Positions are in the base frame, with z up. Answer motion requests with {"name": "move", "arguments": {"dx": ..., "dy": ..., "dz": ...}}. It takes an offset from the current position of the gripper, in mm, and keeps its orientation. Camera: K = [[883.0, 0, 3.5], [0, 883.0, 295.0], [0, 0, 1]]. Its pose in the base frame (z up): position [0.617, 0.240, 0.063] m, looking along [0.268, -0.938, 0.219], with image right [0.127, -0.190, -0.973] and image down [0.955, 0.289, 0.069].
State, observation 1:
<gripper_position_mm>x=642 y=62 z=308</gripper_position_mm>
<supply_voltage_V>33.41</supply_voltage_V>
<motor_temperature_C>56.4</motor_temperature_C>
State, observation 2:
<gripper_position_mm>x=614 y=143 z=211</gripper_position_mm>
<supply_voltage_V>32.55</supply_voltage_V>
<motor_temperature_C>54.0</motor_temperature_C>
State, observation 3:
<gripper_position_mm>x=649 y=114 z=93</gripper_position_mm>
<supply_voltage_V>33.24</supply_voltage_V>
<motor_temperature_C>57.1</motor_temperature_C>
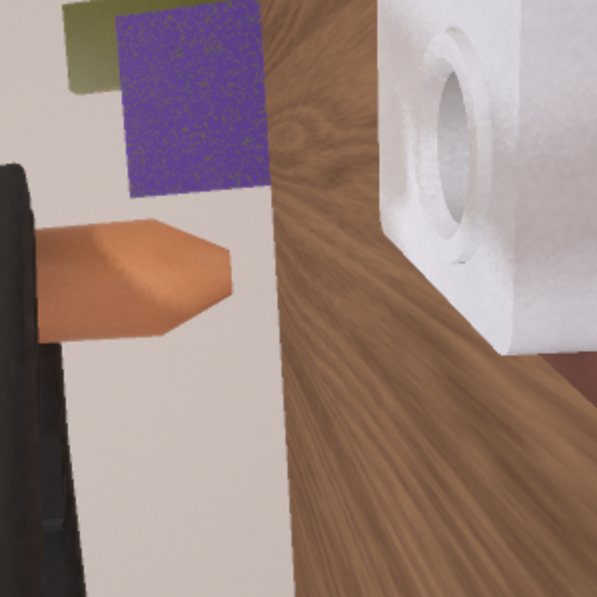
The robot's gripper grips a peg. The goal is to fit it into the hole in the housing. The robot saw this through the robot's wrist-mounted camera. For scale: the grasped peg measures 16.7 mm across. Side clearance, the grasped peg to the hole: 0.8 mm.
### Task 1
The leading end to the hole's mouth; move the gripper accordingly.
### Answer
{"name": "move", "arguments": {"dx": -15, "dy": 7, "dz": -25}}
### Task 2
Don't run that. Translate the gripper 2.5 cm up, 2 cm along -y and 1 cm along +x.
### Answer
{"name": "move", "arguments": {"dx": 10, "dy": -20, "dz": 25}}
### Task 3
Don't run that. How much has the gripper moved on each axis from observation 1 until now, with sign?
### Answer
x=7 y=52 z=-215
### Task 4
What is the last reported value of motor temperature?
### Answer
57.1 C
